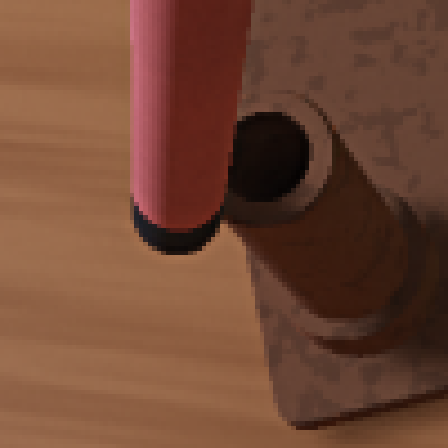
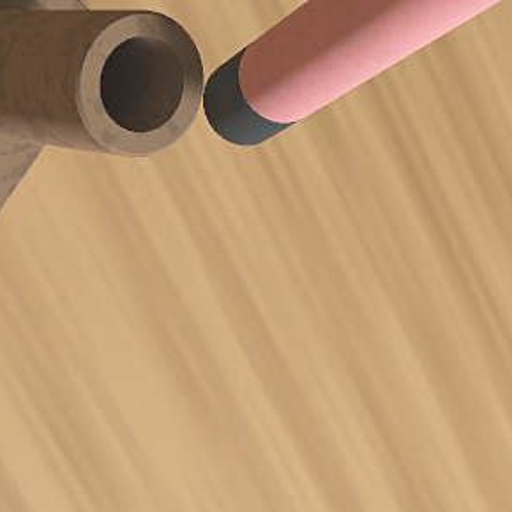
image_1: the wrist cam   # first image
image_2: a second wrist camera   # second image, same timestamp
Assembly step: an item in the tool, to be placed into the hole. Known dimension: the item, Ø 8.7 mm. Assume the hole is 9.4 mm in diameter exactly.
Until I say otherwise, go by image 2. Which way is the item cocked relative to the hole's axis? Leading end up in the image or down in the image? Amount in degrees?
down, 15°
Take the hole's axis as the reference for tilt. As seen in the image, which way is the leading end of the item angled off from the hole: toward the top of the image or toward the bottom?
bottom
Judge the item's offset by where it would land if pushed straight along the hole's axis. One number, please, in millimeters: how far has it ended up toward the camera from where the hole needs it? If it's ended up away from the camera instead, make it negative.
-10.0 mm
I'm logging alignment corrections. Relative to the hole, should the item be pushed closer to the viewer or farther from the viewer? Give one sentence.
It should be pushed closer to the viewer.
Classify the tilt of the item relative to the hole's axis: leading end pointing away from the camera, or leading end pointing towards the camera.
away
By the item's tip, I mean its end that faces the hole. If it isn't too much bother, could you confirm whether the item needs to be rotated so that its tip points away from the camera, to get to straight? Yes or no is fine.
No
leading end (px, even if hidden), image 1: [177, 214]
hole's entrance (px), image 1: [264, 156]
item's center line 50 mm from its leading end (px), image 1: [188, 50]
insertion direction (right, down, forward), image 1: [0.27, 0.42, 0.86]
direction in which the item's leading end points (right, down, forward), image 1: [-0.04, 0.37, 0.93]
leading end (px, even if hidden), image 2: [240, 104]
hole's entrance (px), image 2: [142, 84]
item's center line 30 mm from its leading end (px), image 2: [365, 21]
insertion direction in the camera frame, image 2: [-0.38, -0.22, 0.90]
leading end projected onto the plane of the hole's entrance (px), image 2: [228, 103]
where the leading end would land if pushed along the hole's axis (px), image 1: [184, 221]
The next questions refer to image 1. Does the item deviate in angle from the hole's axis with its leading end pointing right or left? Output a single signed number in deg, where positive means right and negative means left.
-18
